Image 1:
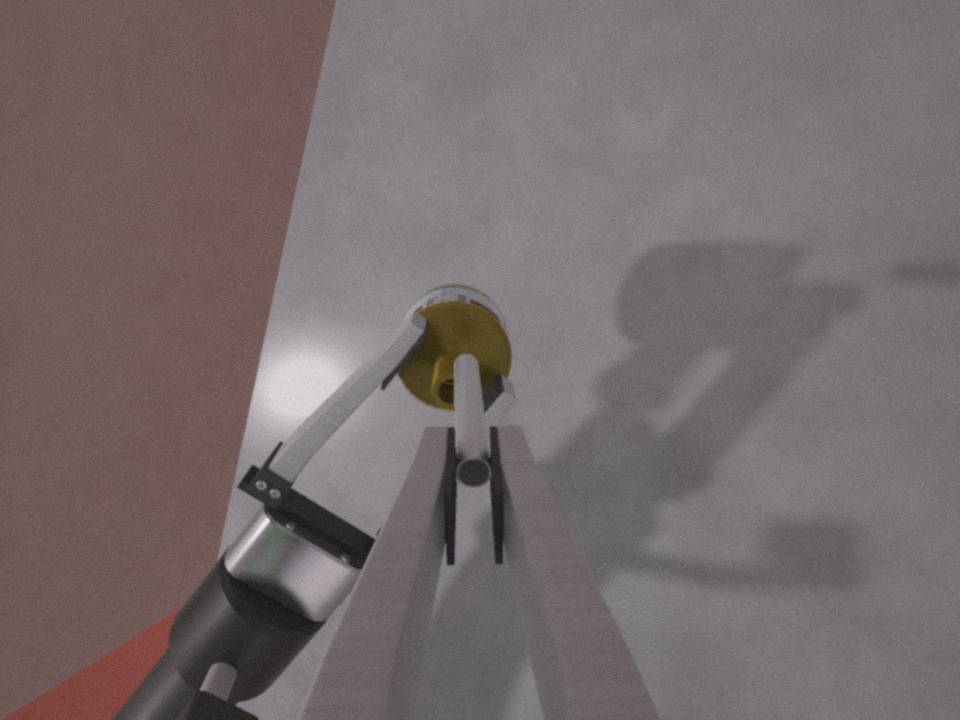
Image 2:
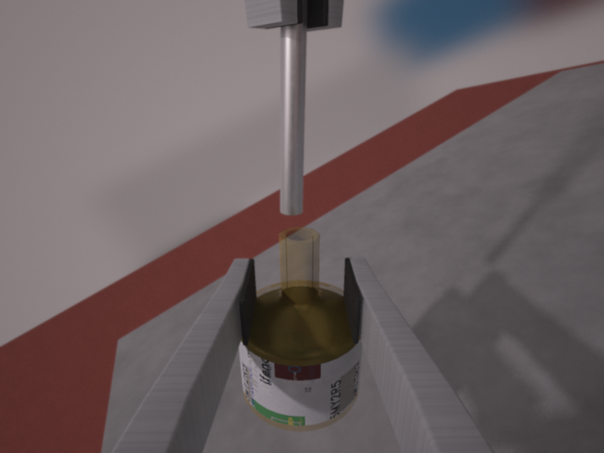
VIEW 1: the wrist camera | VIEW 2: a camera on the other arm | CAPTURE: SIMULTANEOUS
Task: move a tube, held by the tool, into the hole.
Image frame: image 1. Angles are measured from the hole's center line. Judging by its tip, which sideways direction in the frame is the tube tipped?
Left
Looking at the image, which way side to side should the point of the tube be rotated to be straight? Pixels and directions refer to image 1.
Right
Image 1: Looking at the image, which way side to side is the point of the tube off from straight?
Left
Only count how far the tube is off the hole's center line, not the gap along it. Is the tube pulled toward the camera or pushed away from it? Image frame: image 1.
pulled
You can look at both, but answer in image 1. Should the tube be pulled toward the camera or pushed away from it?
pushed
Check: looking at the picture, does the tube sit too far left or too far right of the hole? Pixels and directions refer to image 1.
Too far right
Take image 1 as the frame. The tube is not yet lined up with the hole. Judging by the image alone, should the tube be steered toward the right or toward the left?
Toward the left
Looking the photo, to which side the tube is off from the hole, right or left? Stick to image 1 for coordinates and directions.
Right
